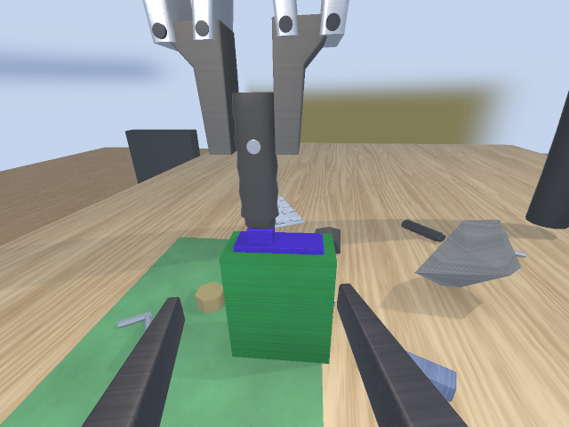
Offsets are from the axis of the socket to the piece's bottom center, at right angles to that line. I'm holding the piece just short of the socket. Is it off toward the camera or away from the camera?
It's off toward the camera.

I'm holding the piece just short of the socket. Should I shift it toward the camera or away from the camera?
I should shift it away from the camera.
